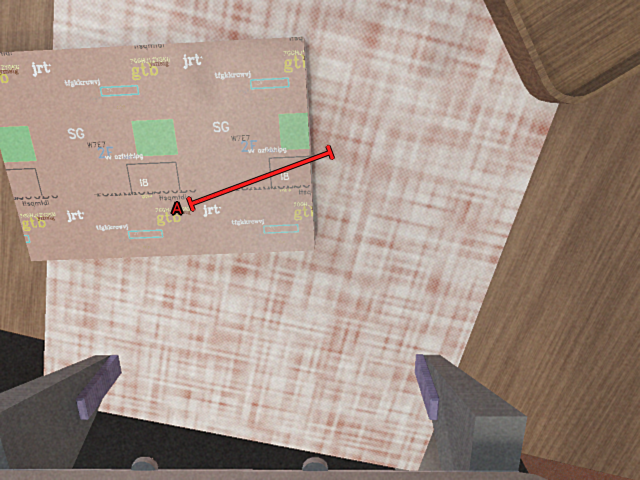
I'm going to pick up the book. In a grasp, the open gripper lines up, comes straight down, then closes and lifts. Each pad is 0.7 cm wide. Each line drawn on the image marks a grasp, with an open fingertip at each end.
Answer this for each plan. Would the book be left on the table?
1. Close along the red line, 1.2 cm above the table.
Yes.
